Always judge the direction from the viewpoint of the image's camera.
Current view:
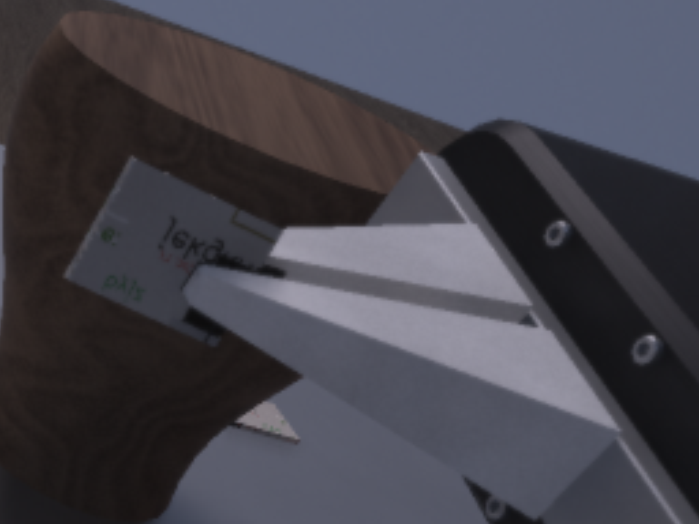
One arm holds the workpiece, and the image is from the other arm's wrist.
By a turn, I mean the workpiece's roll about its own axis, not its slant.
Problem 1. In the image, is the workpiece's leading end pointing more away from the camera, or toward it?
toward

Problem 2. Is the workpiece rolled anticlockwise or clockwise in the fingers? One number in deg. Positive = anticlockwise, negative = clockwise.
22

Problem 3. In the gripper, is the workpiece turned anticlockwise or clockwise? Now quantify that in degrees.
22° anticlockwise
